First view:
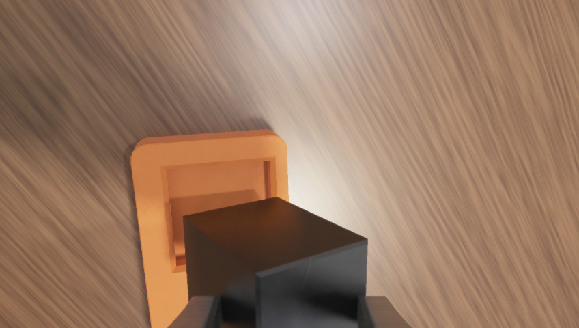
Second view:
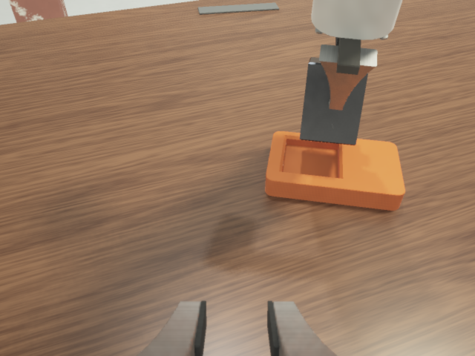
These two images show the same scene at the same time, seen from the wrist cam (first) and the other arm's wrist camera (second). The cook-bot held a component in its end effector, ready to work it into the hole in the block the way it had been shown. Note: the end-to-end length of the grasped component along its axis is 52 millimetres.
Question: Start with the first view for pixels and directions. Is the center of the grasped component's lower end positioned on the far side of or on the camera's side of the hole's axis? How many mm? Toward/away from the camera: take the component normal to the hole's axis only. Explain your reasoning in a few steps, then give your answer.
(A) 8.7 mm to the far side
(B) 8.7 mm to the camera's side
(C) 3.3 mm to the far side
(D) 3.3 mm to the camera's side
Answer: The first view: leading end at (233, 253), hole at (223, 215)
The second view: leading end at (326, 135), hole at (311, 155)
Let g be the gap along the axis, d the offset away from the first view's camera, and s the offset to the right in the first view
s ≈ 0.0 mm
In the first view it looks 14.6 mm out along the axis: 0.36 g + 0.93 d = 14.6
In the second view it looks 15.6 mm out along the axis: 0.79 g + 0.15 d + 0.6 s = 15.6
Solving: g = 18.1 mm, d = 8.7 mm
Answer: A
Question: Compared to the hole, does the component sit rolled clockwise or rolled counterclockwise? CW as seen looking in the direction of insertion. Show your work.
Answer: Across its leading end, its midline runs from (187, 265) to (274, 242)
Matched to the hole, that would run from (187, 266) to (274, 240)
So it's rolled about 2° clockwise
Answer: Clockwise
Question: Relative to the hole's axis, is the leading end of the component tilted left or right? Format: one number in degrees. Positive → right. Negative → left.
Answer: -20
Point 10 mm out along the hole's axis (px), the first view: (225, 224)
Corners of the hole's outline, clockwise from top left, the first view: (165, 171), (270, 161), (274, 254), (176, 268)
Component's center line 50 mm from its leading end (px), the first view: (313, 315)
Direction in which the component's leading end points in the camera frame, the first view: [-0.55, -0.19, 0.81]
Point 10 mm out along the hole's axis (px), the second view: (313, 144)
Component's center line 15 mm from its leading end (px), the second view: (329, 115)
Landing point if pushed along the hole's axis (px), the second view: (323, 155)
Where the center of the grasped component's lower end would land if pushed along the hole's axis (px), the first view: (228, 234)
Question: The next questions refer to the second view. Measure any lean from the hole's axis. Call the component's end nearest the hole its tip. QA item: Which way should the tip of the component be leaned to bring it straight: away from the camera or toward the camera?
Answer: The tip should be leaned 20° away from the camera.
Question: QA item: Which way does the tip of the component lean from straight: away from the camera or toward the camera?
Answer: The tip leans 20° toward the camera.
